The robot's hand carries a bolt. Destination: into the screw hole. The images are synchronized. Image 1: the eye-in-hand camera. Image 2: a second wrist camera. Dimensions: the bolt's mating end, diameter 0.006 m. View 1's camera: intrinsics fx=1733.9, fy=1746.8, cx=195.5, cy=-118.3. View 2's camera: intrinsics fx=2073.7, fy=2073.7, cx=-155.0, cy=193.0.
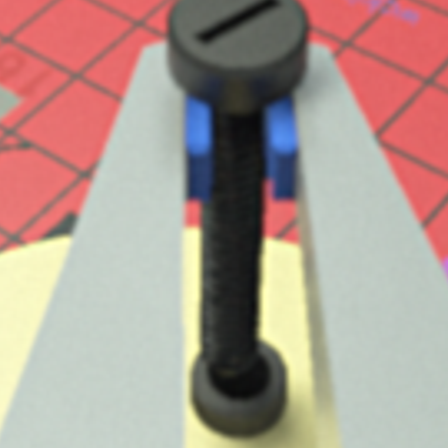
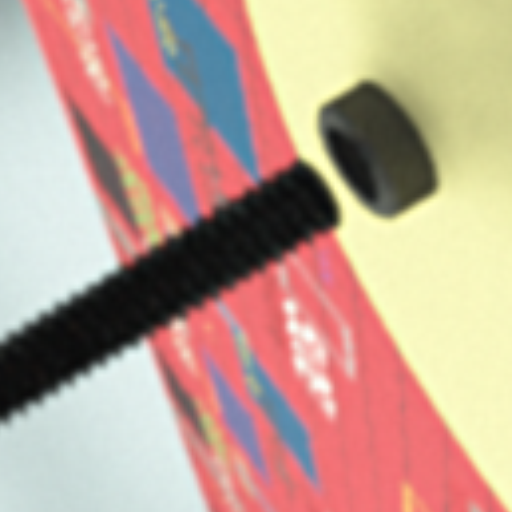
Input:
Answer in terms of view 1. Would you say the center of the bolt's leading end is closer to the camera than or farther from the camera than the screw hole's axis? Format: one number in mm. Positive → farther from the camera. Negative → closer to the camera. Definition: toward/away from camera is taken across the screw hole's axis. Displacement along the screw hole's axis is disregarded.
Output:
+0.9
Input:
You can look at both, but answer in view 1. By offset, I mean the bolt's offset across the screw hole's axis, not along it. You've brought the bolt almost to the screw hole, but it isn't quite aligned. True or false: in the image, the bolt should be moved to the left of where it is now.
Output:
False
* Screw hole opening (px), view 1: (239, 372)
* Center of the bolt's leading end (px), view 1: (228, 348)
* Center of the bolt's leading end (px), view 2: (321, 191)
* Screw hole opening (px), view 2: (352, 165)
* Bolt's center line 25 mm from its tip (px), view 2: (13, 374)
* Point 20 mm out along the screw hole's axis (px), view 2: (105, 312)
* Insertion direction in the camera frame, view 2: [0.86, -0.50, 0.10]
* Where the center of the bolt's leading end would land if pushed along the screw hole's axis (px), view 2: (350, 173)
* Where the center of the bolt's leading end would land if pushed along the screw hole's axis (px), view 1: (228, 364)
